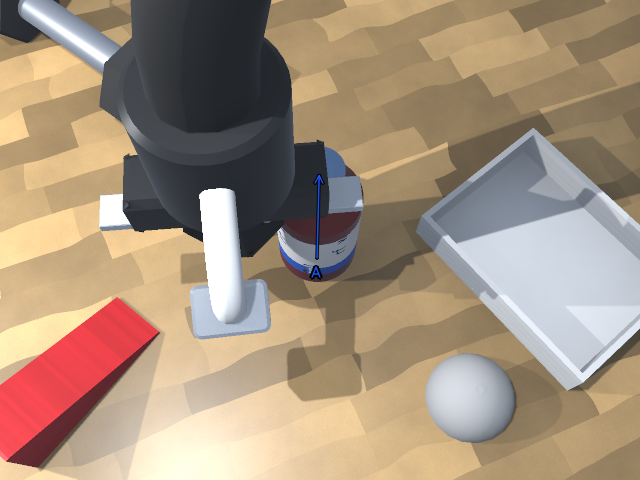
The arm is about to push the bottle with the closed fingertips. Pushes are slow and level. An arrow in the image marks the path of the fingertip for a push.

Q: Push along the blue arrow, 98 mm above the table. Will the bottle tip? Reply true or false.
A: true
